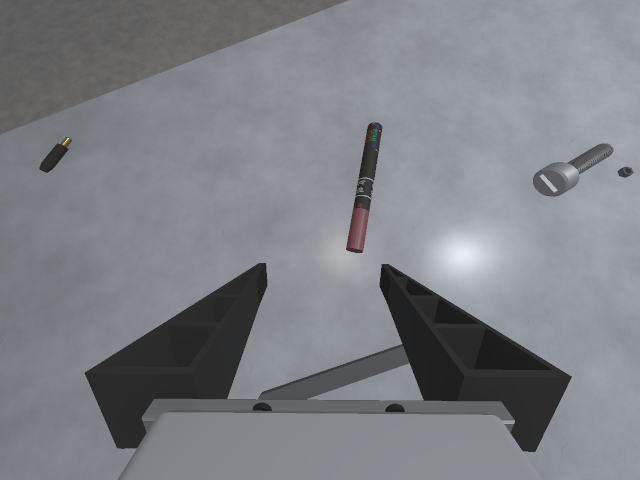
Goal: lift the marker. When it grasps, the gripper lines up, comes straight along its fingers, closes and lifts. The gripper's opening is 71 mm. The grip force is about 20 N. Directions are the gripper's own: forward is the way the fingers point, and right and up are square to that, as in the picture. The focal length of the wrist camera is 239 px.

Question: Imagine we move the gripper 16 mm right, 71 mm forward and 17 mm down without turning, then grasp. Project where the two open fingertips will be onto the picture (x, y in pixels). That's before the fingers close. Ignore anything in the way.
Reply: [301, 254] and [378, 255]

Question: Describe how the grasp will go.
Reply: A finger catches its edge, and pushes it aside.

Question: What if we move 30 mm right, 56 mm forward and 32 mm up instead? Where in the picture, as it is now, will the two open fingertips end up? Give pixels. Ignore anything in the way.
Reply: [317, 206] and [405, 207]

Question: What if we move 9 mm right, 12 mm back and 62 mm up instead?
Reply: [270, 172] and [415, 174]
